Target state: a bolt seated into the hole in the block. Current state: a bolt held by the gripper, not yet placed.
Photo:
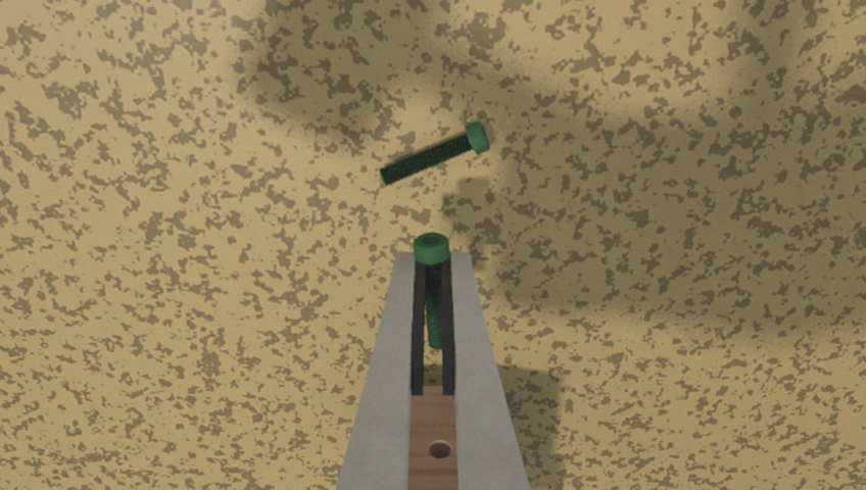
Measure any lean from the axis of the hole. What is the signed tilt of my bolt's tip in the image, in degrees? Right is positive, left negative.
4°

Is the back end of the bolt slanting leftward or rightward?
It slants leftward.
